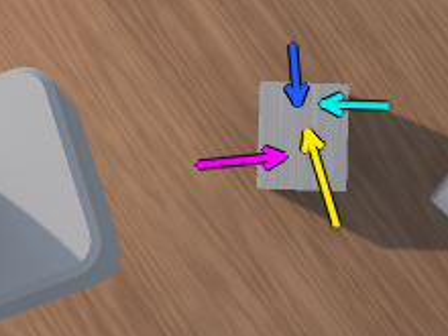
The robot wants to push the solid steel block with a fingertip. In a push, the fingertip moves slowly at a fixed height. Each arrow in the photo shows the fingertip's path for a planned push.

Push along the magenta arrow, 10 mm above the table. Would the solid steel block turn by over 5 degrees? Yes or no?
Yes
